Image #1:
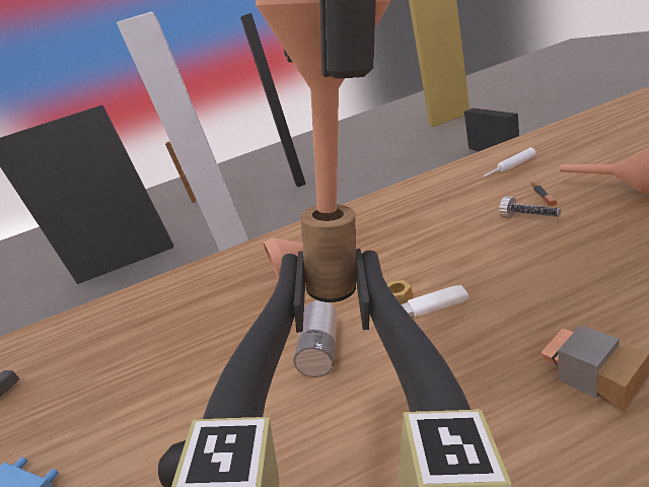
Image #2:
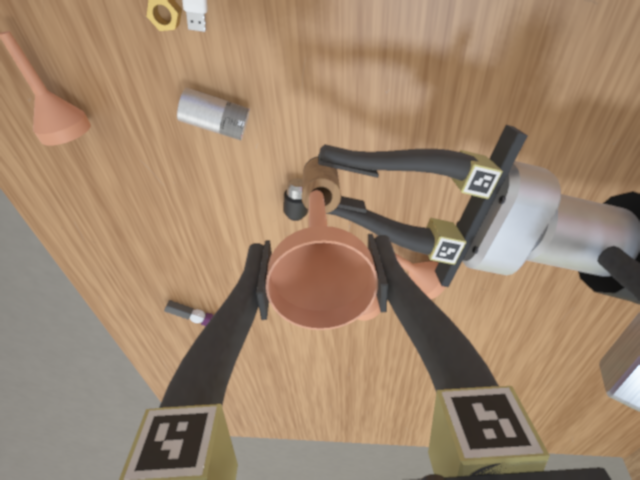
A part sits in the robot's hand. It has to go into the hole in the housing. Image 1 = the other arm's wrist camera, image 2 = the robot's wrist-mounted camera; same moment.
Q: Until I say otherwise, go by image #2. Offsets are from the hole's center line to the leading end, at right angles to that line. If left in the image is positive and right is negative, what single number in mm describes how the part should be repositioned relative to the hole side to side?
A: -2.6 mm
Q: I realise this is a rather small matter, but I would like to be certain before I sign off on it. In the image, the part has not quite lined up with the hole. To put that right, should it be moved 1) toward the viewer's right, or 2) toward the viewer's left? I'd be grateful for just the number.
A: 1
